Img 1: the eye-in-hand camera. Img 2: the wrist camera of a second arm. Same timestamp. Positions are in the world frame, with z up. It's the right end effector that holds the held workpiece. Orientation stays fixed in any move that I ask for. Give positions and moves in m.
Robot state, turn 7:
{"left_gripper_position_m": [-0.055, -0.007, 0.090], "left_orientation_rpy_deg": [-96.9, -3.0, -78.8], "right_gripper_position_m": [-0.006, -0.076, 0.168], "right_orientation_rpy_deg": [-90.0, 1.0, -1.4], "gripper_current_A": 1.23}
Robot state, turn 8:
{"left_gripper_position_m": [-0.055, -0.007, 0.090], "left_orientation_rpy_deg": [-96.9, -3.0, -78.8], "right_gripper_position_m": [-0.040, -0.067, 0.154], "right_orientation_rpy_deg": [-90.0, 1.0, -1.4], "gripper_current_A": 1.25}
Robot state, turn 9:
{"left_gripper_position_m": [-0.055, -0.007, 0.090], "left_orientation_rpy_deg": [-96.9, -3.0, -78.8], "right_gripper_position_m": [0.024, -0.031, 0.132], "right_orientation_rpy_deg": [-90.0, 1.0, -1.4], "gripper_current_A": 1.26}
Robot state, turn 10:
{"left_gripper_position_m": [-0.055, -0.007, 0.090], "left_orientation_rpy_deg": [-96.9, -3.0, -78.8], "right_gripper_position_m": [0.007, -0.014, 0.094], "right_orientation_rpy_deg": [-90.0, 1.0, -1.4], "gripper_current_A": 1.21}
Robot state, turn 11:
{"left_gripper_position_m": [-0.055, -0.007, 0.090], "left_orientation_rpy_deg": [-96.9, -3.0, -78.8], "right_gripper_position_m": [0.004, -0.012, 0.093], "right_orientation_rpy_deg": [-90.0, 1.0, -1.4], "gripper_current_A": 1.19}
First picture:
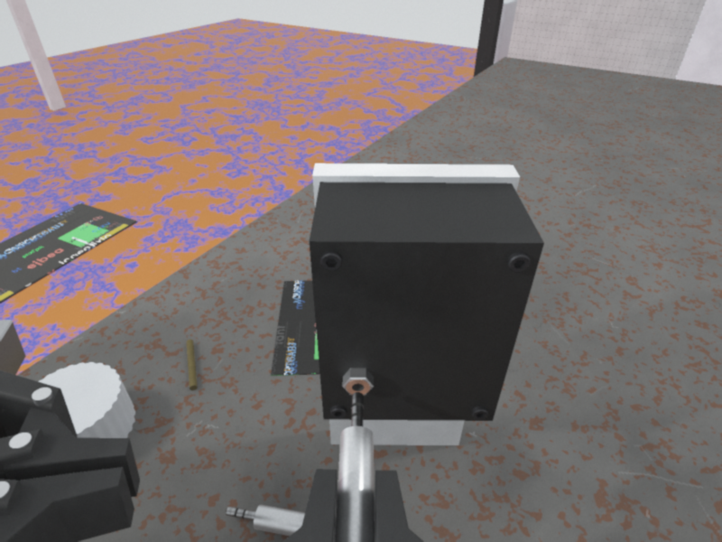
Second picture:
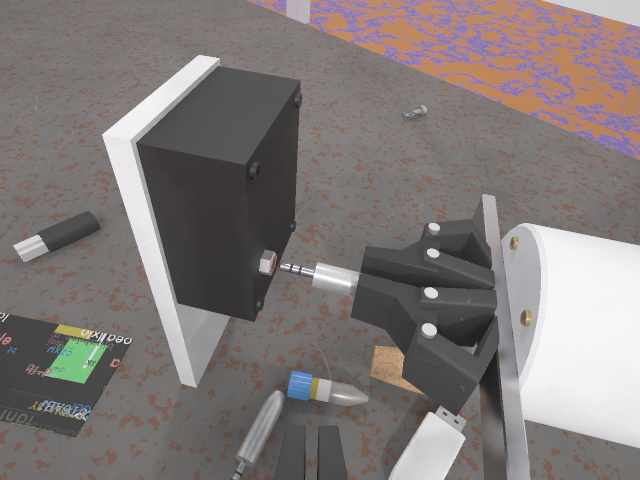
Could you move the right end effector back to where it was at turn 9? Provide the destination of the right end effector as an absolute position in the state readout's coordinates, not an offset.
[0.024, -0.031, 0.132]

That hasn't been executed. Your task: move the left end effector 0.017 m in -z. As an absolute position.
[-0.055, -0.007, 0.073]
